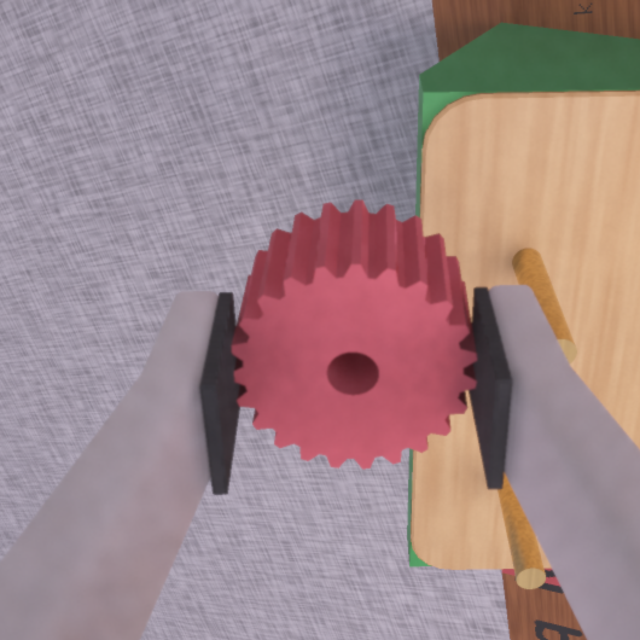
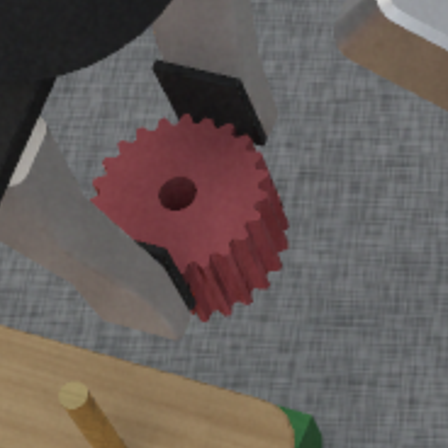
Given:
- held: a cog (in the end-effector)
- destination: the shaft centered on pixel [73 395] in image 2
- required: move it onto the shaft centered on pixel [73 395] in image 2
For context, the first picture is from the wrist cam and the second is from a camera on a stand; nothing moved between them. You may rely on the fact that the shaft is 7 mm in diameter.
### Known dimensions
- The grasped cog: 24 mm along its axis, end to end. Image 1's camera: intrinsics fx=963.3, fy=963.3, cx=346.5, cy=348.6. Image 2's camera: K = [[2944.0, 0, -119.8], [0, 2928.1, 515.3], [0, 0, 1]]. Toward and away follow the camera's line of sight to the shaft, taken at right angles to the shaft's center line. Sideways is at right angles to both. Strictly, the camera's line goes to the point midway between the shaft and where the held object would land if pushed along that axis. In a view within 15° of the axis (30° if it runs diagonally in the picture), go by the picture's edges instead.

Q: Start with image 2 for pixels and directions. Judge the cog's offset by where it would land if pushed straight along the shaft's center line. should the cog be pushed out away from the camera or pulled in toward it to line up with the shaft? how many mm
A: pulled in toward the camera, 12.1 mm
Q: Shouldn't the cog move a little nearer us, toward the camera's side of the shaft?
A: Yes
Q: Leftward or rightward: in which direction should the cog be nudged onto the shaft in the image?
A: Leftward
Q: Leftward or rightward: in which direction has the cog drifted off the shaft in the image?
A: Rightward
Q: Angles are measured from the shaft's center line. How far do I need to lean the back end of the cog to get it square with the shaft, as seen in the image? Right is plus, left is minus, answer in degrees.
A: -2°
